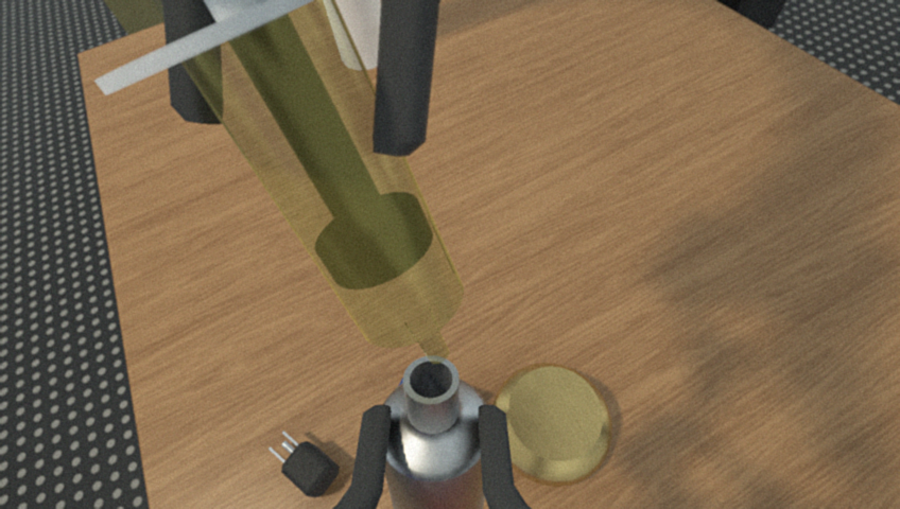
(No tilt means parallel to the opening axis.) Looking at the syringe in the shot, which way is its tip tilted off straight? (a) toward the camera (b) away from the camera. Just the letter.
a

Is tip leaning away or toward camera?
toward

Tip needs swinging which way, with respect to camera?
Away from the camera.

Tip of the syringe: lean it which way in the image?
Left

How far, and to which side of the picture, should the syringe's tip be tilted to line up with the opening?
19° to the left

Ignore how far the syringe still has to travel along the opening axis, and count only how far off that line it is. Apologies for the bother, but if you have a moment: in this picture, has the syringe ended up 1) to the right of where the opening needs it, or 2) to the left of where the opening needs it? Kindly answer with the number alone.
1

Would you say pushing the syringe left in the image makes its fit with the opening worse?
No

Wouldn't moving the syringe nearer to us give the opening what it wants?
No

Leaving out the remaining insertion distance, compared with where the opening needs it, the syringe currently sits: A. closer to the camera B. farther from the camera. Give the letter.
A

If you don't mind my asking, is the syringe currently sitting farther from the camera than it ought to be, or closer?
closer
